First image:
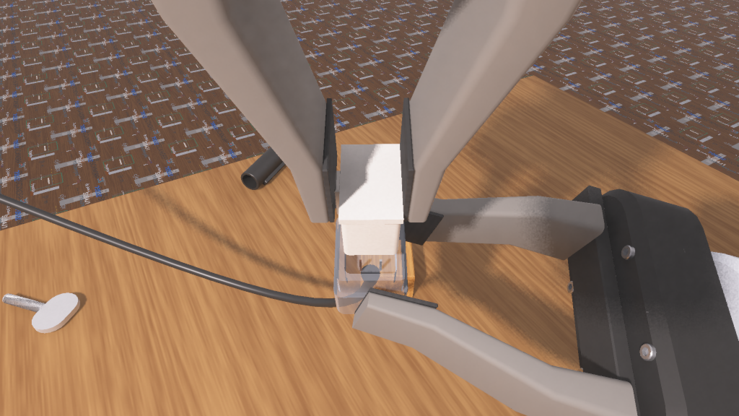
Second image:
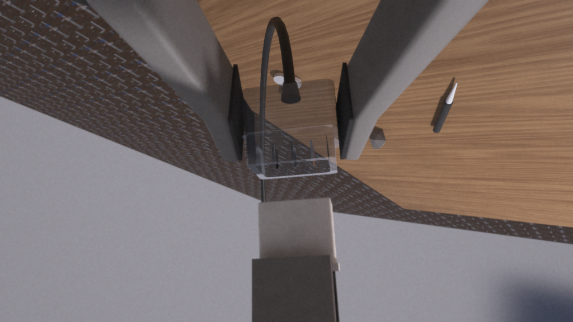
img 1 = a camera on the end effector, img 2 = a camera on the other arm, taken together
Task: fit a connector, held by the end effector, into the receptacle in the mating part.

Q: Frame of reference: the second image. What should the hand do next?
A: It's lined up and straight, so slide it straight in.
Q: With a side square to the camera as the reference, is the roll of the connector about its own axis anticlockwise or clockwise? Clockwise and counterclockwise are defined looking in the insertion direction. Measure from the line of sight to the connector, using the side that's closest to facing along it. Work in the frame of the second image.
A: Anticlockwise
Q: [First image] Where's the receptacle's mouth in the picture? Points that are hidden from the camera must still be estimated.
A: (370, 240)
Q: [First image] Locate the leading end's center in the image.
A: (370, 221)
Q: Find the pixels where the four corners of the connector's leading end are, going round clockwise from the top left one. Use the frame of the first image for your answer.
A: (345, 190), (395, 190), (397, 255), (343, 255)
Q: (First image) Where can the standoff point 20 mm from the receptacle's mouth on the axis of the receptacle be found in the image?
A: (370, 204)
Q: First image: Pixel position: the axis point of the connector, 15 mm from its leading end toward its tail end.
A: (370, 191)
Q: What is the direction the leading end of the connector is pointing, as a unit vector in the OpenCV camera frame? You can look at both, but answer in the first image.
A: [0.00, 0.53, 0.85]
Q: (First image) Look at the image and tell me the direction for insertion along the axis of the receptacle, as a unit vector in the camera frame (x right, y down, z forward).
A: [0.00, 0.53, 0.85]
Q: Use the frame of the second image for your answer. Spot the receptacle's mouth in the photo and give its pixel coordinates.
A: (294, 169)
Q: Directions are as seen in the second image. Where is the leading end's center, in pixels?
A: (296, 203)
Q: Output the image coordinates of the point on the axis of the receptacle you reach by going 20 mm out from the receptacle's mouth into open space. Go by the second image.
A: (298, 234)
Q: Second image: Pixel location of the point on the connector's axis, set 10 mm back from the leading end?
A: (298, 237)
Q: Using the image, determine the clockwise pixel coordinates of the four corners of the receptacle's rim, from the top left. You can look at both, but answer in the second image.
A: (254, 165), (328, 159), (330, 172), (265, 177)
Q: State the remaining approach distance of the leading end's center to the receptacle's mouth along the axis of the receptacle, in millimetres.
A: 10.8 mm
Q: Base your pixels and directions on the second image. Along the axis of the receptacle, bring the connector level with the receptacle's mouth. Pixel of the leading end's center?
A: (294, 169)
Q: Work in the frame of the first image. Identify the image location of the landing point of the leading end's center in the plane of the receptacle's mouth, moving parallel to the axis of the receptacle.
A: (370, 240)
